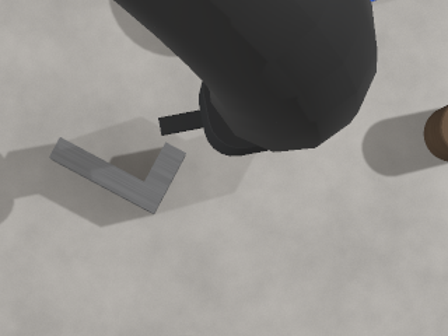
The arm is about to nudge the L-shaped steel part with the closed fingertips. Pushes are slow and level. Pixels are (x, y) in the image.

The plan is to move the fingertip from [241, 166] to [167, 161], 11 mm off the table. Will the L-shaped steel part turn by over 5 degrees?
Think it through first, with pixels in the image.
In the image, it goes mostly left.
The center of mass is at [123, 174].
The push's line passes above the center of mass.
Pushing left, above the center of mass, turns it counterclockwise.
Answer: Yes
